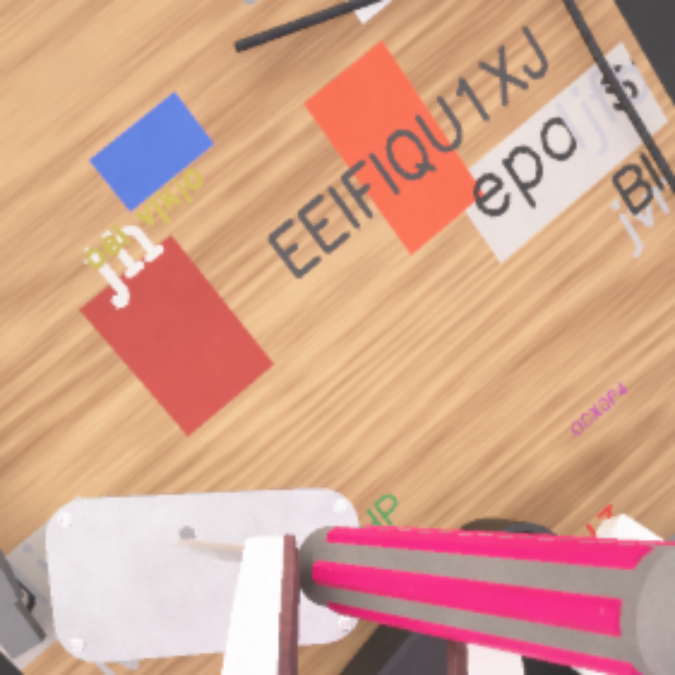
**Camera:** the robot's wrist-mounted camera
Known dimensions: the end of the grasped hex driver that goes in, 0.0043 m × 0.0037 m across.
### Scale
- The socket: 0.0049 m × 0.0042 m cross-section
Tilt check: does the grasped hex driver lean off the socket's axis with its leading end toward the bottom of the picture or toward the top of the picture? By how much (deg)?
1° down
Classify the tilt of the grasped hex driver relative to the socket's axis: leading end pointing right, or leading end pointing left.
left
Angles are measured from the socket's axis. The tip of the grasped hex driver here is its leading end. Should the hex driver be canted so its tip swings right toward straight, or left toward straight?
Right
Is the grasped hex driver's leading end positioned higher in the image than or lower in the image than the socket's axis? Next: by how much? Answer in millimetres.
1 mm lower
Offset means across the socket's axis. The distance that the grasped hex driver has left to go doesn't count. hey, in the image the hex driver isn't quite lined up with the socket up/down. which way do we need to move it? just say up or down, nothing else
up
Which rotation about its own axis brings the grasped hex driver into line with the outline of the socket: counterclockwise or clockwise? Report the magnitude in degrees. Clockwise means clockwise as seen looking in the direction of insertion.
Unclear from this view: probably between 51° clockwise and 14° clockwise. I'd look again from closer, or from another side.
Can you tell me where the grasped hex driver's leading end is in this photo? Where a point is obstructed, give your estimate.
(182, 546)
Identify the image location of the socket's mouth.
(187, 534)
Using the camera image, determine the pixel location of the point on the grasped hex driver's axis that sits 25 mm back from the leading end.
(225, 552)
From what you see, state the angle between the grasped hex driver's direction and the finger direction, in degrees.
63
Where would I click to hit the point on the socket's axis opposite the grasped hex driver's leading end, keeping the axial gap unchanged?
(188, 541)
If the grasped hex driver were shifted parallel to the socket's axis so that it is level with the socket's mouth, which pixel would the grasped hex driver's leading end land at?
(182, 538)
